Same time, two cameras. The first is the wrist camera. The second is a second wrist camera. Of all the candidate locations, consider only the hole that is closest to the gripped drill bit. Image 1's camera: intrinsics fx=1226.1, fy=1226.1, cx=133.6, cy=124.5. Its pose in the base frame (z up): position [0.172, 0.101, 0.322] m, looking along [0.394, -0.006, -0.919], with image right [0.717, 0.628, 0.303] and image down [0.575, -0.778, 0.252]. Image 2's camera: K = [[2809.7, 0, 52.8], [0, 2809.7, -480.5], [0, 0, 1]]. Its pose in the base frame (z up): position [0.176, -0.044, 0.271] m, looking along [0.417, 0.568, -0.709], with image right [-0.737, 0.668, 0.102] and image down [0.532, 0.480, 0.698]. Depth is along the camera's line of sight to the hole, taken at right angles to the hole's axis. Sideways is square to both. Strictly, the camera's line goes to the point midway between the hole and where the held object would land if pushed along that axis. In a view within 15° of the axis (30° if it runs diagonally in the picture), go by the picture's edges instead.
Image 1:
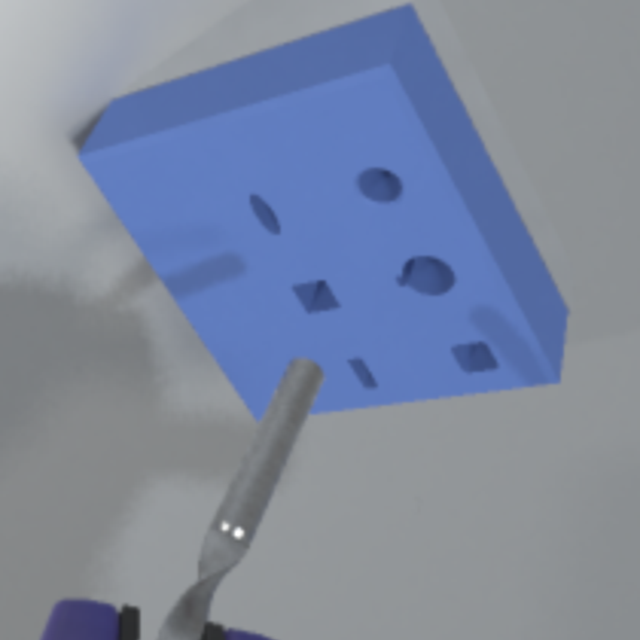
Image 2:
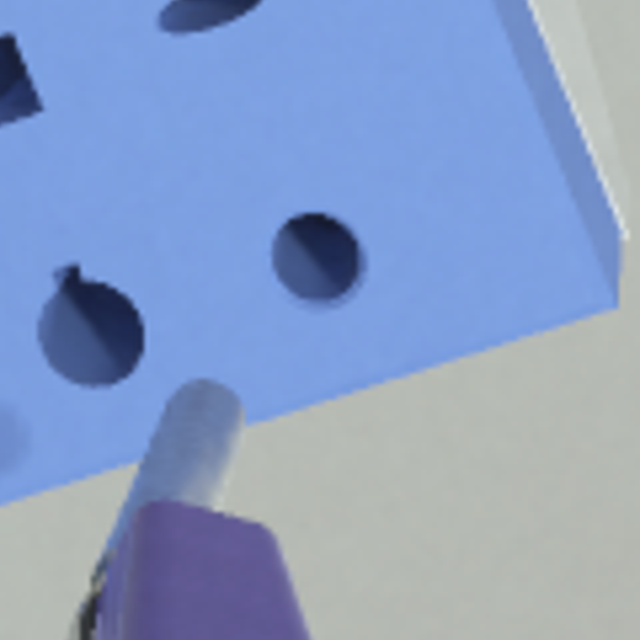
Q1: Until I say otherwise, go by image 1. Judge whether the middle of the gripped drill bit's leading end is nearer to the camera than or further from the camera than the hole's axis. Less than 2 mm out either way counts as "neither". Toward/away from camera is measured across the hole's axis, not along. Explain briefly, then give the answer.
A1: Image 1: leading end at (307, 369), hole at (378, 188)
Image 2: leading end at (206, 418), hole at (314, 259)
Let g be the gap along the axis, d the offset away from image 1's camera, and s the offset to the right in image 1
s ≈ -1.9 mm
In image 1 it looks 26.1 mm out along the axis: 0.65 g + 0.76 d + 0.01 s = 26.1
In image 2 it looks -2.7 mm across the axis (right is positive): -1.0 d + 0.07 s = -2.7
Solving: g = 37.2 mm, d = 2.6 mm
So: further
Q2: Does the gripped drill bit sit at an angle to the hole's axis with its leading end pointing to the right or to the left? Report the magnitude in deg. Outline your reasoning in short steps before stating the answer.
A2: Leading end at (307, 369)
30 mm back along its center line: (225, 545)
If it were straight, that would be at (246, 557)
The difference has a component of 23.3 px to the left
At about 8.77 px/mm, that's 23.3 / 8.77 = 2.7 mm
Its tail end leans asin(2.7 / 30) = 5° that way, so its leading end points to the right
So: right, 5°
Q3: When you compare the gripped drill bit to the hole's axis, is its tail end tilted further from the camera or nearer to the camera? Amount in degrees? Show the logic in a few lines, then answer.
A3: If it were straight, the gripped drill bit would be seen about 49° from end-on
It's seen about 48° from end-on
Its tail end leans 49 - 48 = 1° nearer to the camera, so its leading end points further from the camera
So: nearer, 1°
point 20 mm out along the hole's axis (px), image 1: (351, 274)
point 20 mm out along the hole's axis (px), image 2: (276, 357)
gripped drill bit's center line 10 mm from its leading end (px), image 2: (185, 471)
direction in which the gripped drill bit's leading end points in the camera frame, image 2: [0.18, 0.00, 0.98]
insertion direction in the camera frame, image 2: [0.22, -0.08, 0.97]
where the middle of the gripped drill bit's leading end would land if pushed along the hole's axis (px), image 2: (288, 225)
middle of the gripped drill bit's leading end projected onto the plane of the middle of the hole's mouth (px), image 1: (363, 196)
